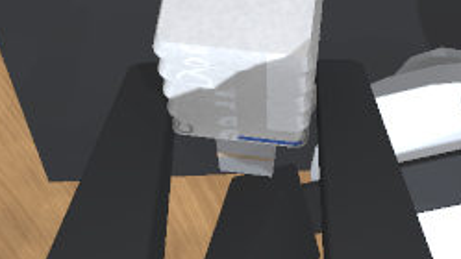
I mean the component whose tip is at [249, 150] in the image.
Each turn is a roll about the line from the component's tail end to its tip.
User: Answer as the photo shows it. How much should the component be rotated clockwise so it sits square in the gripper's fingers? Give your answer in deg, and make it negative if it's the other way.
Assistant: -7

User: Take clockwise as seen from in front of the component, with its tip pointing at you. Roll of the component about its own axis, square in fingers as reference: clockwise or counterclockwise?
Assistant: counterclockwise

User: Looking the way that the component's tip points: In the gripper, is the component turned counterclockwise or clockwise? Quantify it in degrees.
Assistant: clockwise, 7 degrees

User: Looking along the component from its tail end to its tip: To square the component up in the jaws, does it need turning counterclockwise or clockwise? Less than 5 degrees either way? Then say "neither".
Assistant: counterclockwise
